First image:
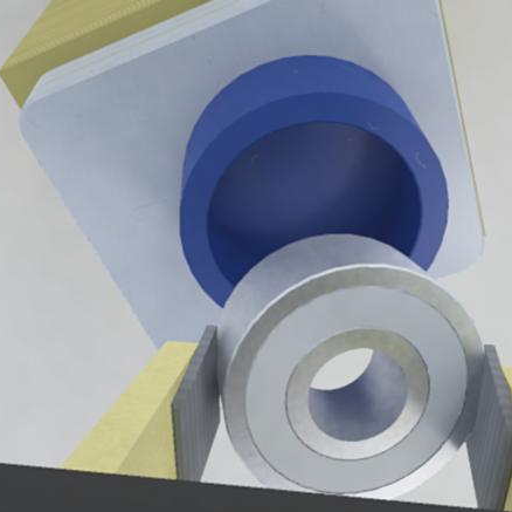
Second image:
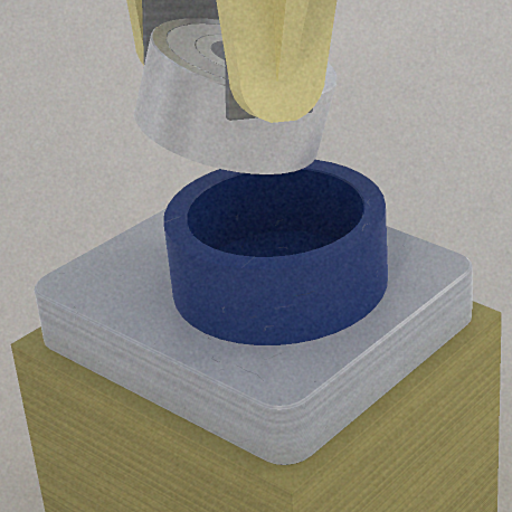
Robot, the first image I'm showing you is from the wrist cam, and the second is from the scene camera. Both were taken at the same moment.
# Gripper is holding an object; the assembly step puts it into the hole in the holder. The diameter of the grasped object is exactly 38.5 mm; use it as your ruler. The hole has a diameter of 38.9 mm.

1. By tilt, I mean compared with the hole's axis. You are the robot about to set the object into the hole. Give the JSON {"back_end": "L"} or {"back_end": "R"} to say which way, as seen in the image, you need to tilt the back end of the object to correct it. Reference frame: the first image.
{"back_end": "L"}
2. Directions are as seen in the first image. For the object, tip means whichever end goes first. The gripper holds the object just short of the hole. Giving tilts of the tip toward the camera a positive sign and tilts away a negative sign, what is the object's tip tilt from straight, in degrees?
-15°
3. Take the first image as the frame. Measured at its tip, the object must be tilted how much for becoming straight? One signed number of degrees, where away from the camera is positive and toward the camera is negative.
-15°
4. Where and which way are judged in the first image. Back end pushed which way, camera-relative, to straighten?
Away from the camera.
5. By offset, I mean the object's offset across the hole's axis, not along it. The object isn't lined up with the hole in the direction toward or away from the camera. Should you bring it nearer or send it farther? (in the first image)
Nearer
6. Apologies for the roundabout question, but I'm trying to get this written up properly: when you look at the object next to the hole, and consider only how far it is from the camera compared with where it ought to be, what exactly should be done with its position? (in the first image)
Move it closer to the camera
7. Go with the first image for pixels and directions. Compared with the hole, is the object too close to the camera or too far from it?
Too far
